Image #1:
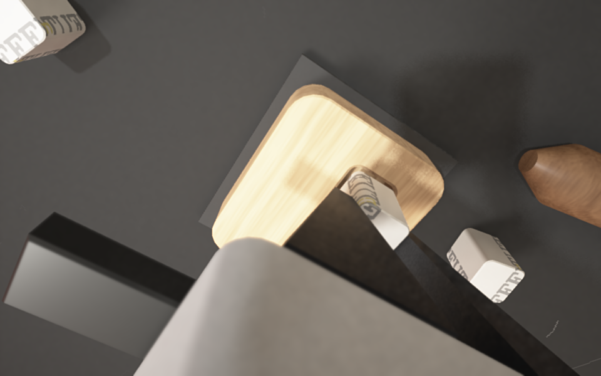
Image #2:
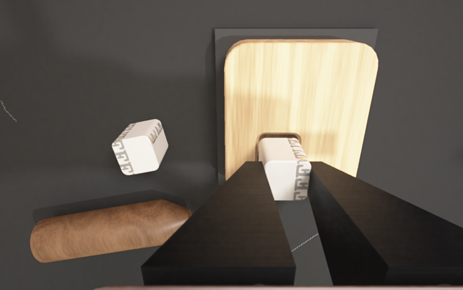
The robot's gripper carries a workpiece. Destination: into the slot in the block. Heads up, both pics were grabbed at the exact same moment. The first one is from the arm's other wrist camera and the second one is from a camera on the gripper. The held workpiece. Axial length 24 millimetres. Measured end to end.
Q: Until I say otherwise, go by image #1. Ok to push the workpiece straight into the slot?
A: Yes. It's lined up and straight, so slide it straight in.
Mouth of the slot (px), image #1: [360, 197]
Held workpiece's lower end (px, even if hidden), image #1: [361, 199]
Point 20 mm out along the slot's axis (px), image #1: [368, 227]
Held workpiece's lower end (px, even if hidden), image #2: [278, 155]
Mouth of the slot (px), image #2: [277, 153]
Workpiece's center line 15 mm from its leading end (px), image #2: [283, 171]
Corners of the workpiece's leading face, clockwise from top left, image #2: [260, 138], [298, 138], [294, 171], [258, 171]
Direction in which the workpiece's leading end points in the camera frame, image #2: [0.00, -0.41, 0.91]
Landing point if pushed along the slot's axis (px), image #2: [277, 153]
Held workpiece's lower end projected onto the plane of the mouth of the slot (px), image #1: [361, 197]
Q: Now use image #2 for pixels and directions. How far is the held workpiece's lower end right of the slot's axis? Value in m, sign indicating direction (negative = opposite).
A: -0.0001
